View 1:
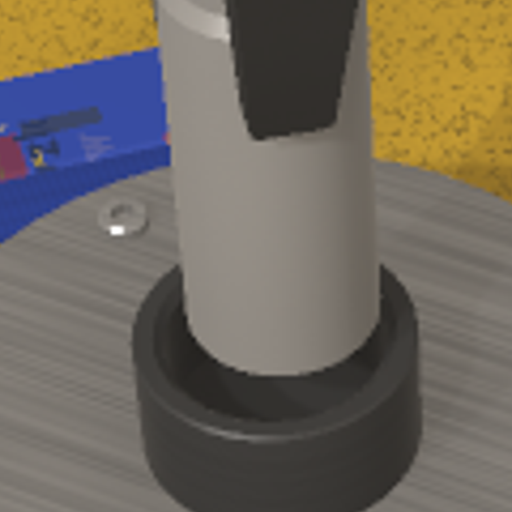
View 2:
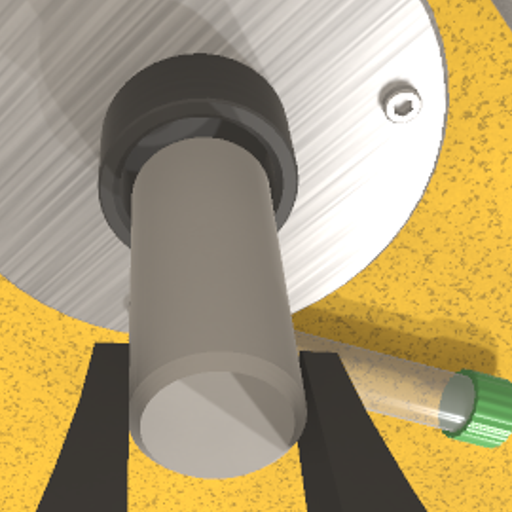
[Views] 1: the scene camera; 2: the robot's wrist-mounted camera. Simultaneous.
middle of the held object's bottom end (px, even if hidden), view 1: (284, 315)
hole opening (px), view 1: (274, 332)
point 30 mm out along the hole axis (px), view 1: (258, 126)
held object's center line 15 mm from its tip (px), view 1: (276, 214)
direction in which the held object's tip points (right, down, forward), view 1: [0.06, 0.67, 0.74]
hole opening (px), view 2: (197, 190)
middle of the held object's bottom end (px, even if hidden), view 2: (200, 192)
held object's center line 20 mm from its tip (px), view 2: (205, 272)
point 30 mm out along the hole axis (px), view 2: (206, 314)
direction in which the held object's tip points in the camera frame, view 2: [0.04, -0.65, 0.75]
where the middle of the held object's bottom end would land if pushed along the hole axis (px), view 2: (199, 184)
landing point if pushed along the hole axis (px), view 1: (285, 331)

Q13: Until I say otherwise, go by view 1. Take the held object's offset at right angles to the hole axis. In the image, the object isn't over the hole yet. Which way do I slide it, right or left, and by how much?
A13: Left, 1.2 mm

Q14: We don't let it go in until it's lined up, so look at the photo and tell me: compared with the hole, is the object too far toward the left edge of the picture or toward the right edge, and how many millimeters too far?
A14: Toward the right edge, 1.2 mm

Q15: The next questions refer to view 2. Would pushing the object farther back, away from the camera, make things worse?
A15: No

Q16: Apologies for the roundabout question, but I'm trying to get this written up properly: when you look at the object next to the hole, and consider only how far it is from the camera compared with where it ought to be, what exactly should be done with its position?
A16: Move it farther from the camera
